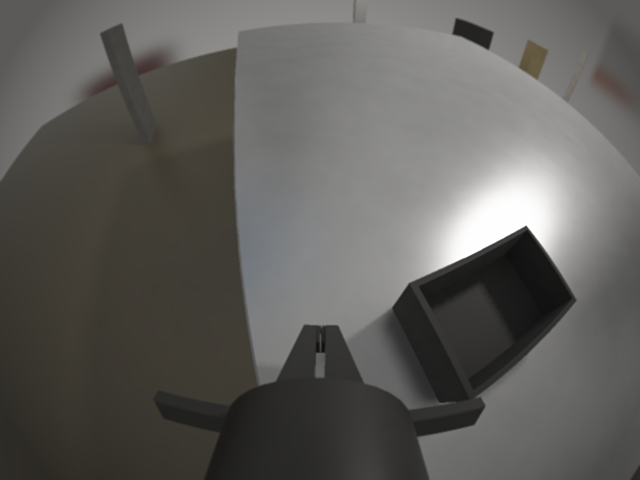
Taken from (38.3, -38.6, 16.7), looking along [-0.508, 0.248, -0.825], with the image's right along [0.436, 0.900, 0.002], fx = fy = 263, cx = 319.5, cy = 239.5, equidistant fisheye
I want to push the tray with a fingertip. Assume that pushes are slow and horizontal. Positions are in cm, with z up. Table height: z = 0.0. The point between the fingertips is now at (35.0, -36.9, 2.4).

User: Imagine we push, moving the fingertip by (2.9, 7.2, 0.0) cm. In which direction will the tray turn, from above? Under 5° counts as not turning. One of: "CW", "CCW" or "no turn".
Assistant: no turn

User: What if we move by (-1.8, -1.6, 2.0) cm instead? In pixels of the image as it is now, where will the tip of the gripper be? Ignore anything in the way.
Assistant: (277, 301)

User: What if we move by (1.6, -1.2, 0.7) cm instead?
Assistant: (312, 364)

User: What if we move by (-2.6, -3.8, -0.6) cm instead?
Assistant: (245, 320)

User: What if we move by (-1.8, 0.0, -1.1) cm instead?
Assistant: (308, 309)
